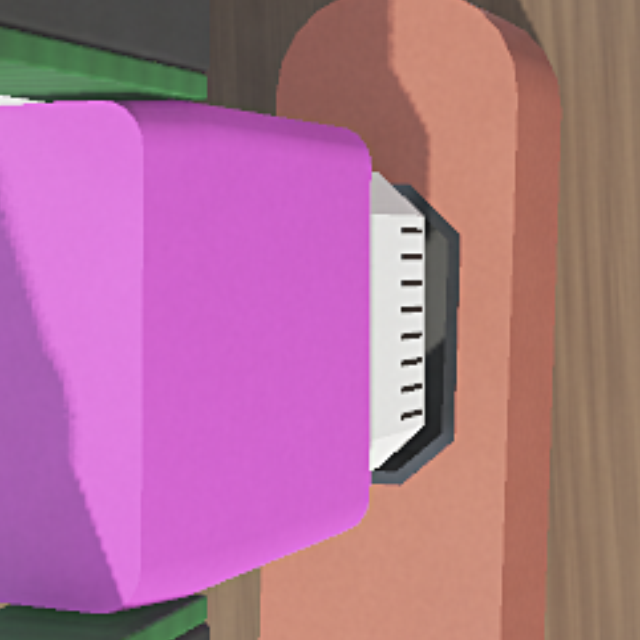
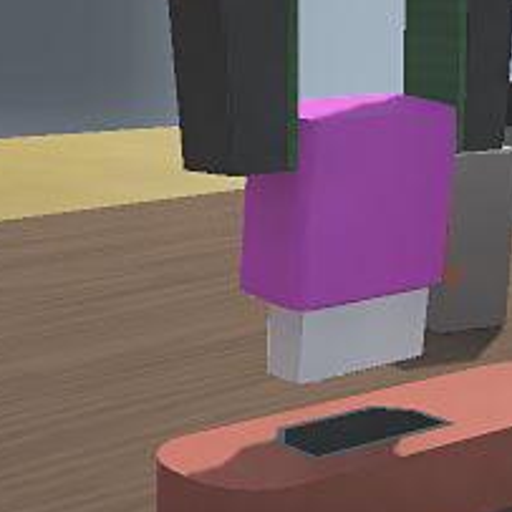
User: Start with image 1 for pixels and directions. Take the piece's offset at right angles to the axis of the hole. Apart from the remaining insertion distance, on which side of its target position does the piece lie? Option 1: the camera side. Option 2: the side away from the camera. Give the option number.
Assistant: 1

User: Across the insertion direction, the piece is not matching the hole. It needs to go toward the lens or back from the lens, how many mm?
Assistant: Back from the lens, 3.0 mm.

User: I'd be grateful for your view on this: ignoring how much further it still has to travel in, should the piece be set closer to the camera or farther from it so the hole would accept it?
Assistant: farther

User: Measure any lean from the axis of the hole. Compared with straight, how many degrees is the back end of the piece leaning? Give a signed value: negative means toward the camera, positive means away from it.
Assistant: +3°

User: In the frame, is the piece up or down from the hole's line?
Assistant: It's up from the line in the frame.

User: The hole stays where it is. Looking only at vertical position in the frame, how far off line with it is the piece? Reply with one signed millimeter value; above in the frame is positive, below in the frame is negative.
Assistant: +1.5 mm

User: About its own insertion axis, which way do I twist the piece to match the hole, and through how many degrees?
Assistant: Clockwise, through 2 degrees.

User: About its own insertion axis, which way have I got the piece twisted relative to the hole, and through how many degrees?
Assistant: Counterclockwise, through 2 degrees.

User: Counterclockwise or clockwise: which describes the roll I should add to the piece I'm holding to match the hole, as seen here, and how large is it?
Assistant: Clockwise, 2°.
